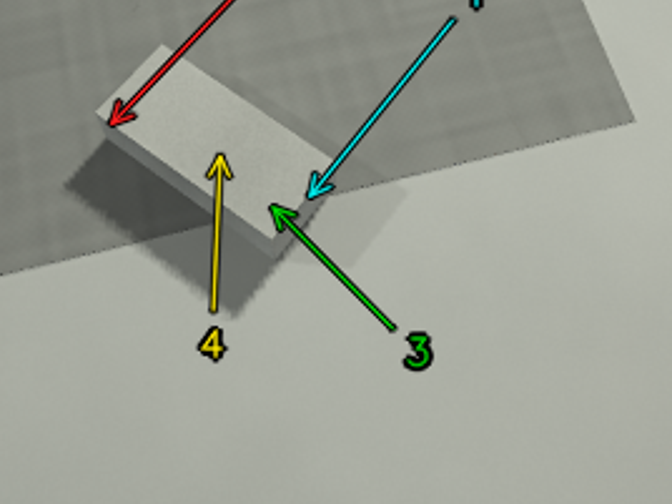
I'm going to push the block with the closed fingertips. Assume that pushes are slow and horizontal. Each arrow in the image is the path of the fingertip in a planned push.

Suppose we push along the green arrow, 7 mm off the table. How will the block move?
It slides along with almost no turn.
